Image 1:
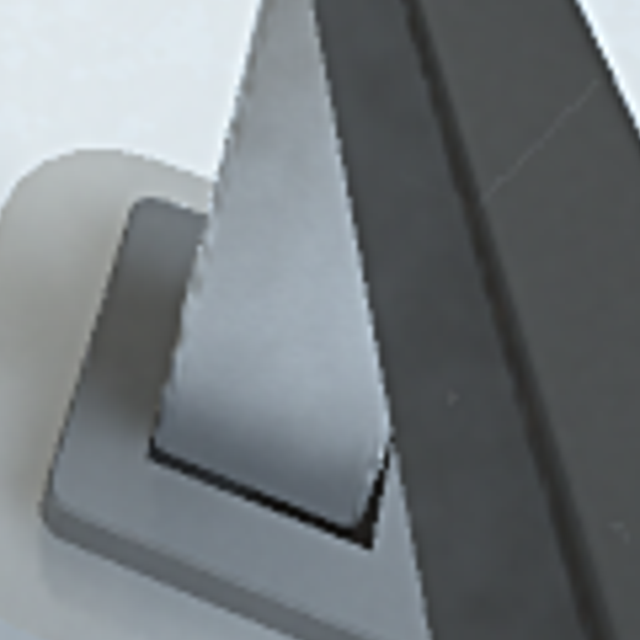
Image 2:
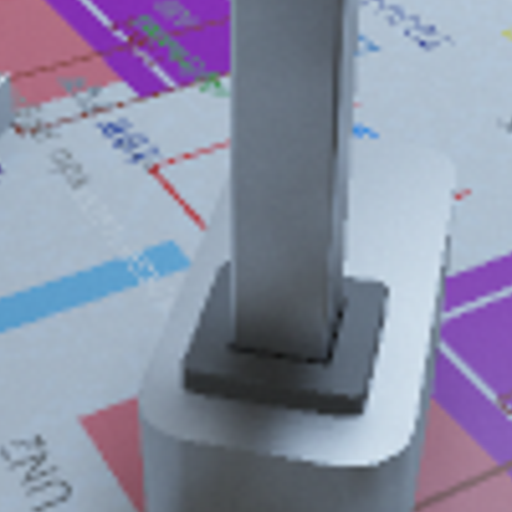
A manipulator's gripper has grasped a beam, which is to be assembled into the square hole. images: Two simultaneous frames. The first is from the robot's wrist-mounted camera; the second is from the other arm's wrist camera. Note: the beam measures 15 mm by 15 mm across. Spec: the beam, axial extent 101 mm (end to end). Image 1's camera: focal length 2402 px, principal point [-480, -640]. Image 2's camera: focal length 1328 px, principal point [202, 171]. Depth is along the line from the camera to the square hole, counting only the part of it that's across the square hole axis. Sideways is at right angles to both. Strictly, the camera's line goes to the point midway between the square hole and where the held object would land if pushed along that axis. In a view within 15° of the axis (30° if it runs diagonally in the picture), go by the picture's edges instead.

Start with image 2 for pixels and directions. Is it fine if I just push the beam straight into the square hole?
No. Shift the beam 1 mm further from the camera. Then guide it straight in.
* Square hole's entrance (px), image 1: [279, 407]
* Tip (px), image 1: [274, 398]
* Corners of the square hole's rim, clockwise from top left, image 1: [195, 276], [409, 358], [371, 551], [144, 458]
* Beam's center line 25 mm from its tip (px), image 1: [332, 205]
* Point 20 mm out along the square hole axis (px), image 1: [327, 253]
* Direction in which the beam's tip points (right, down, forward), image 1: [0.03, 0.79, 0.61]
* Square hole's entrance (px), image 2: [288, 323]
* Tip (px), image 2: [287, 321]
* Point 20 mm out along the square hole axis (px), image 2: [289, 222]
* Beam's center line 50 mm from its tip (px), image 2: [296, 43]
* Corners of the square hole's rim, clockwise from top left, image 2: [249, 285], [347, 299], [330, 365], [226, 350]
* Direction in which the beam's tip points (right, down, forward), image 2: [0.01, 0.82, 0.57]
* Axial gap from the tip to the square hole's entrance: 1 mm
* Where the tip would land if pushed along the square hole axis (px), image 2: [287, 326]
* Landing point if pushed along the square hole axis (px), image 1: [272, 404]
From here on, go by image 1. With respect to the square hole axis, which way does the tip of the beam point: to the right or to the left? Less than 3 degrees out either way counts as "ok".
ok
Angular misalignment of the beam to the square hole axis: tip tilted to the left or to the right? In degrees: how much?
0 degrees
